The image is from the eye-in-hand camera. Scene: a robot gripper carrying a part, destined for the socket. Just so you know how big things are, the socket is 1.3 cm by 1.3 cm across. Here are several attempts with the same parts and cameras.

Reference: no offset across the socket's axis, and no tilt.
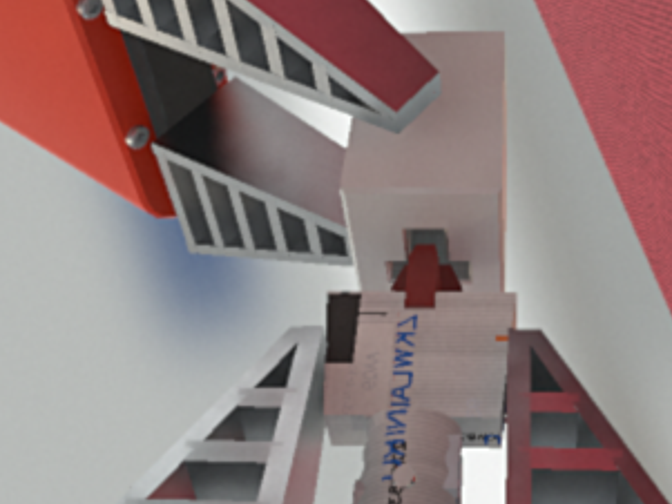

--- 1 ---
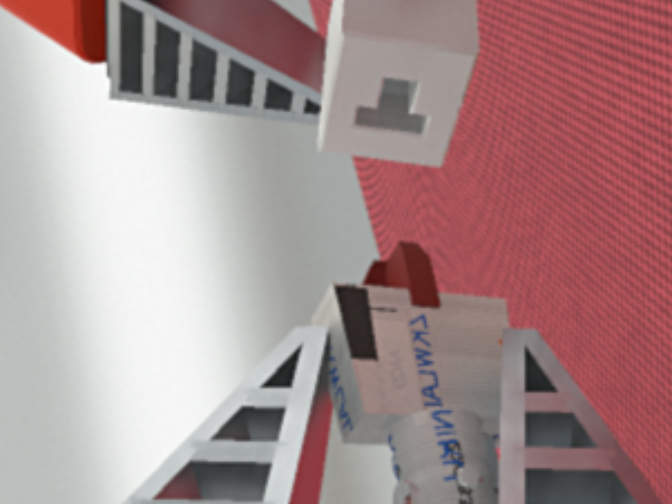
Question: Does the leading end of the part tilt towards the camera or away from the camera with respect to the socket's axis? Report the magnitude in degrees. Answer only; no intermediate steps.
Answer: towards, 1°

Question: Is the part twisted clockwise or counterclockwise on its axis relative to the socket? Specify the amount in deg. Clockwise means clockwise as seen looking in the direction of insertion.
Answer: clockwise, 11°

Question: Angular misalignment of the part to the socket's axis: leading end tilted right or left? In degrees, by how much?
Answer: left, 10°

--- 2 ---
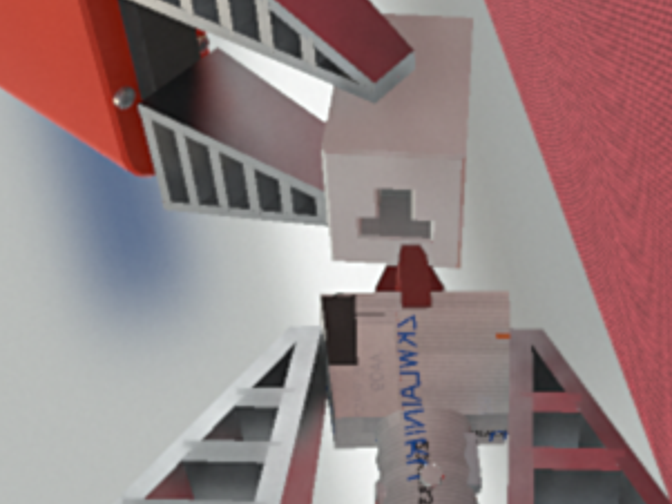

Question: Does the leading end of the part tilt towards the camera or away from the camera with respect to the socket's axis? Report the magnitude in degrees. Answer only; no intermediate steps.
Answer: away, 1°

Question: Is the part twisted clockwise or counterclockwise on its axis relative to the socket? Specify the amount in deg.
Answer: clockwise, 4°

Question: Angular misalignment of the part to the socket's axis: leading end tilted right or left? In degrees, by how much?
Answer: left, 8°

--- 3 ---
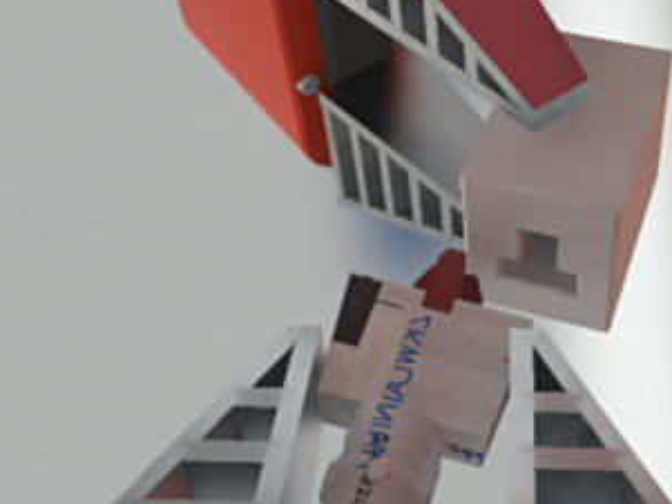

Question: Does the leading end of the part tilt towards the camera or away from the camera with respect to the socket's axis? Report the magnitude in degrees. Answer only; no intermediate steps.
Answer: away, 3°

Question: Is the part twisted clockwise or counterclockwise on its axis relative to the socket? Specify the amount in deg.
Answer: clockwise, 7°

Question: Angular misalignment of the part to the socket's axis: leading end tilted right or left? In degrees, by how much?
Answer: left, 4°

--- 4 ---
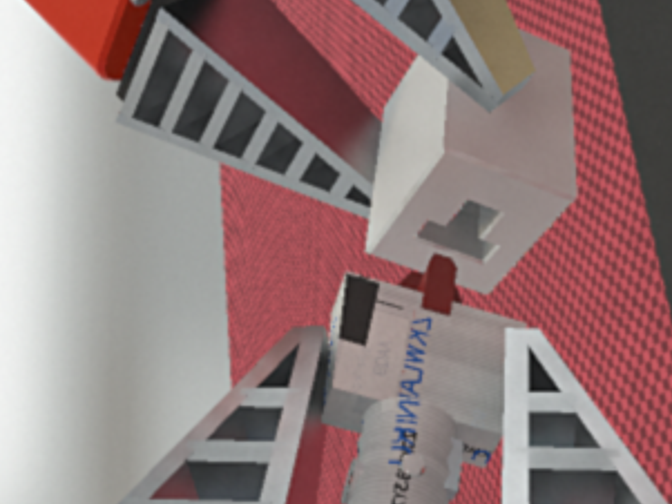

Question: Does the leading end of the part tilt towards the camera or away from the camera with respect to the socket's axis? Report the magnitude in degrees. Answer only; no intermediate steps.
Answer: away, 7°

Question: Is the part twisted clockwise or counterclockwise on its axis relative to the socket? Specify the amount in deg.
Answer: counterclockwise, 11°

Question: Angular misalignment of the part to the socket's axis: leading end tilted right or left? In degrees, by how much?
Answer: right, 4°

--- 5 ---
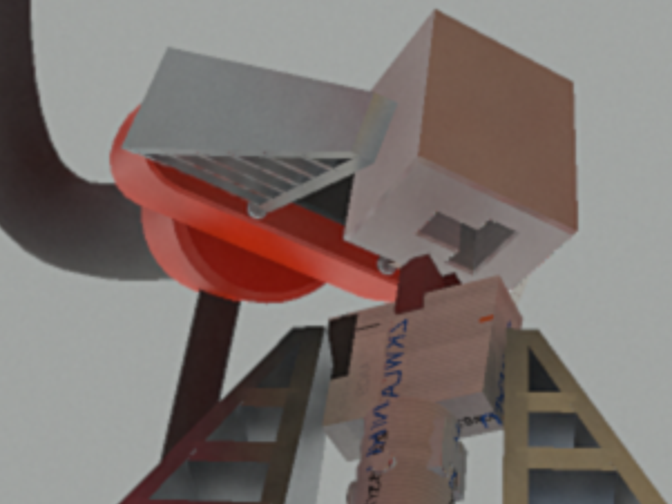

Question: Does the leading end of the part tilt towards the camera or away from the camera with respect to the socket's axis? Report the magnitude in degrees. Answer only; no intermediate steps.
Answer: away, 7°

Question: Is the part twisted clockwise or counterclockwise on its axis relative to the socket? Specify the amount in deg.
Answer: clockwise, 35°

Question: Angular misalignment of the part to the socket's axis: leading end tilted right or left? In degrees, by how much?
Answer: right, 1°

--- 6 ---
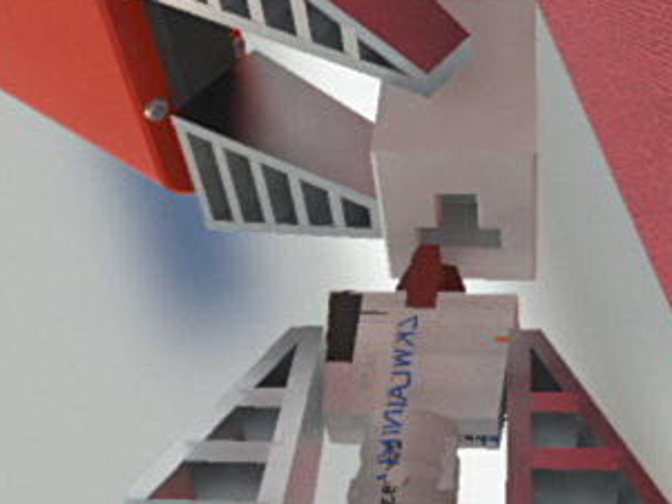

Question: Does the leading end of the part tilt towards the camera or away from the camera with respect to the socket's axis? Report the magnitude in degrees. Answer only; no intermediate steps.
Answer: 0°

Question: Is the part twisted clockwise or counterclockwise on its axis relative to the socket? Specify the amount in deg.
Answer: counterclockwise, 1°

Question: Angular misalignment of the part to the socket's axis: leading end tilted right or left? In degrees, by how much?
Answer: right, 2°

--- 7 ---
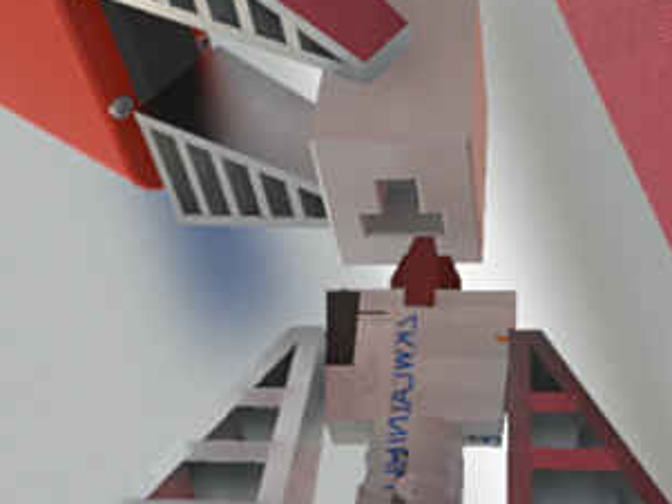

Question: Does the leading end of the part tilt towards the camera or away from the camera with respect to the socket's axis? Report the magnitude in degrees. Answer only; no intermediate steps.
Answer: towards, 6°

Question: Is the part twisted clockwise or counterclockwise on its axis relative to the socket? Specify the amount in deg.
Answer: clockwise, 2°

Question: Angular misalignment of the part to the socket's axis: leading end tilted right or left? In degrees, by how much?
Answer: left, 1°
